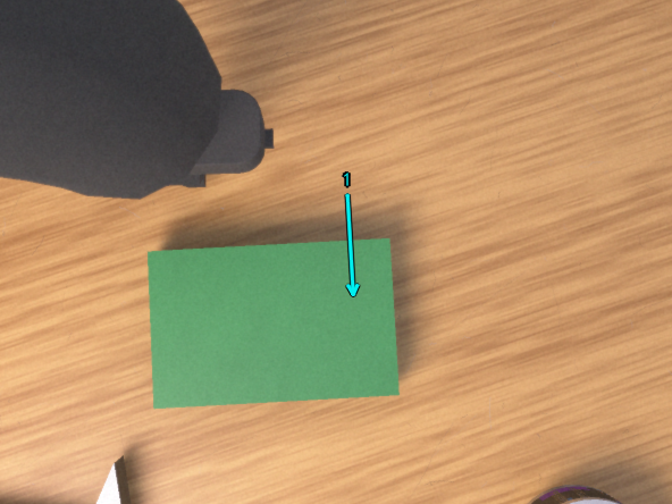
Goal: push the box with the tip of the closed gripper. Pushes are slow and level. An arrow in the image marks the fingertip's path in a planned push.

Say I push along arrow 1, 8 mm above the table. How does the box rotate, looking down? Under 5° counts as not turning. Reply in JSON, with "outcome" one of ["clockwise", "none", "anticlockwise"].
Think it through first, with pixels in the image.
The push goes from [347, 195] to [353, 294].
In the image, it goes mostly down.
The center of mass is at [273, 321].
The push's line passes right of the center of mass.
Pushing down, right of the center of mass, turns it clockwise.
Answer: {"outcome": "clockwise"}
